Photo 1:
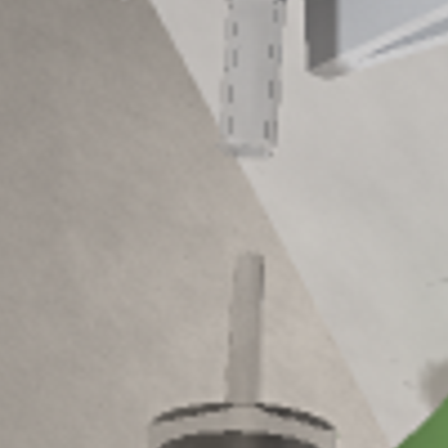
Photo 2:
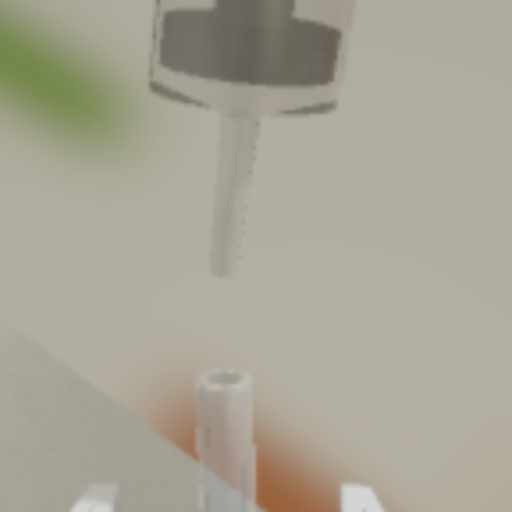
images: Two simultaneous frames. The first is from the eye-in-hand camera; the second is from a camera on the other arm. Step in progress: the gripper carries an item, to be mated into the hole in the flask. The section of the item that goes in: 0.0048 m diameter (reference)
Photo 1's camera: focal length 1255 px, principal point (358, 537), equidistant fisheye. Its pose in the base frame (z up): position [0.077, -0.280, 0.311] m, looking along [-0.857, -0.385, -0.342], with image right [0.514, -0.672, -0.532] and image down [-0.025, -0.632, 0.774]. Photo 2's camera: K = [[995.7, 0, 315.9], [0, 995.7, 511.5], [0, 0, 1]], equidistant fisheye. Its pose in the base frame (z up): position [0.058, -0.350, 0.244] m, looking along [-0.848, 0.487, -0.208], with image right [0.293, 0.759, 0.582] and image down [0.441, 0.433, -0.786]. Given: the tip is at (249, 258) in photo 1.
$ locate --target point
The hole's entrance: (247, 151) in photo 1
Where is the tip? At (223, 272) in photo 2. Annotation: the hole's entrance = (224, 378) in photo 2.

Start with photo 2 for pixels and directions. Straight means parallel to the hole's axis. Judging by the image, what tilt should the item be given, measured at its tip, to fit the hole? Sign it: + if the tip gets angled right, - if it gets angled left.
6.0°

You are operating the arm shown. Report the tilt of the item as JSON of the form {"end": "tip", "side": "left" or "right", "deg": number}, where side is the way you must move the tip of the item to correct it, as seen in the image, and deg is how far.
{"end": "tip", "side": "right", "deg": 6.0}

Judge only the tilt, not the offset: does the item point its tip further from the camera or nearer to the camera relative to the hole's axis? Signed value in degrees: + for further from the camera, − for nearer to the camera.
8.5

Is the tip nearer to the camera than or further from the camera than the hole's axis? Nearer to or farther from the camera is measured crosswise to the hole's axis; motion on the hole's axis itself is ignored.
Nearer
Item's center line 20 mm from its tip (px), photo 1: (243, 400)
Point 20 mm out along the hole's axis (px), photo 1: (239, 291)
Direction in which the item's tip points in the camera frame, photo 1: [0.01, -0.97, 0.23]
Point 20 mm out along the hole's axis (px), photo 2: (223, 237)
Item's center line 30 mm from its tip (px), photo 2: (249, 49)
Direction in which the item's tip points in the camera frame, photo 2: [-0.14, 0.81, 0.57]
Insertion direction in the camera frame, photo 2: [-0.02, 0.89, 0.46]
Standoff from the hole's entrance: 15.7 mm
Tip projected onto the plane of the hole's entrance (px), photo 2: (224, 382)
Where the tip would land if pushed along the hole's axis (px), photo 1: (255, 147)

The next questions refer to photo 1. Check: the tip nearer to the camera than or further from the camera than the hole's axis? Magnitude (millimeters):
Nearer, 1.4 mm

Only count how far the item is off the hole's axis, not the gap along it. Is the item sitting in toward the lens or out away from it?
in
